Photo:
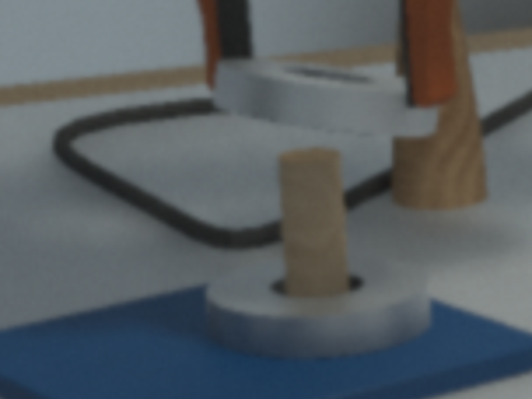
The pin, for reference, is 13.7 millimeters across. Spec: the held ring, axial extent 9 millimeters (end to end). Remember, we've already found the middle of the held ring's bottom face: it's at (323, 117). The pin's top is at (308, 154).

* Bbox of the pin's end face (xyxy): [277, 147, 340, 162]
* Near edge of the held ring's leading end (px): (326, 130)
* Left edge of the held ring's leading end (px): (212, 103)
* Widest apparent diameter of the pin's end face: 63 px
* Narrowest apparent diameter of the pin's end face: 14 px
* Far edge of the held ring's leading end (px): (320, 105)
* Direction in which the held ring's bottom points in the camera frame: [-0.12, 0.99, 0.03]
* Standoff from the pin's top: 8 mm
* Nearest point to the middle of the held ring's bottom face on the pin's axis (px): (306, 120)
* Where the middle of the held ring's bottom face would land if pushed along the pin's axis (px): (325, 152)
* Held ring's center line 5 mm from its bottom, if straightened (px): (322, 95)
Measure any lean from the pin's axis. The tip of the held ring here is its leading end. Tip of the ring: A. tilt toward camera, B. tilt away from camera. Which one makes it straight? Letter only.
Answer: B
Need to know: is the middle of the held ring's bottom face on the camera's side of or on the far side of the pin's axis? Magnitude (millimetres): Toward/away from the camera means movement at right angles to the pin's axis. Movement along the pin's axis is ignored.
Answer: Can't tell exactly from this view: probably between 9 mm to the camera's side and 6 mm to the far side. A closer look or another angle would help.
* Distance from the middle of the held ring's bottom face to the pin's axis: 4 mm
